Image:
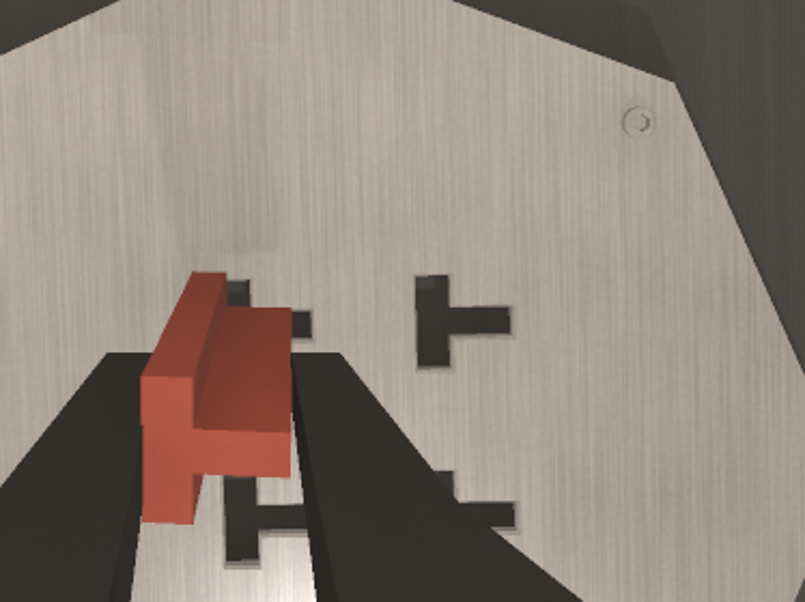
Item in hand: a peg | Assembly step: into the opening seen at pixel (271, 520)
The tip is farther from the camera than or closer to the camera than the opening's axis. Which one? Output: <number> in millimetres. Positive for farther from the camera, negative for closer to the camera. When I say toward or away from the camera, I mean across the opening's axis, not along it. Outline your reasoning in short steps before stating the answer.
Tip at (241, 321), opening at (271, 520)
Gap along the axis ≈ 7.4 mm
Pushed straight in, it lands at (242, 305)
Its miss has a component of 215.2 px closer to the camera
Scale that way ≈ 6.53 px/mm
Offset = 215.2 / 6.53 = 33.0 mm
=> -33.0

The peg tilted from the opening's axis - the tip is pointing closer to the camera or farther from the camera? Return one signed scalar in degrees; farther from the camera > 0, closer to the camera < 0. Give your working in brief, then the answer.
Tip at (241, 321)
30 mm back along its center line: (223, 414)
If it were straight, that would be at (237, 415)
The difference has a component of 0.6 px closer to the camera
At about 9.58 px/mm, that's 0.6 / 9.58 = 0.1 mm
Its rear end leans asin(0.1 / 30) = 0° that way
=> 0

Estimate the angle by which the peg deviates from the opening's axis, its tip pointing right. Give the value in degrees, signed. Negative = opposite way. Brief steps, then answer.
Tip at (241, 321)
30 mm back along its center line: (223, 414)
If it were straight, that would be at (237, 415)
The difference has a component of 14.2 px left
At about 9.73 px/mm, that's 14.2 / 9.73 = 1.5 mm
Its rear end leans asin(1.5 / 30) = 3° that way, so its tip points right
=> +3

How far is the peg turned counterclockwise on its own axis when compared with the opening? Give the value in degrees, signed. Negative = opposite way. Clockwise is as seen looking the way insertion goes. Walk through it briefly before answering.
Across its tip, its midline runs from (192, 320) to (291, 322)
Matched to the opening, that would run from (192, 321) to (291, 321)
So it's rolled about 2° clockwise
=> -2
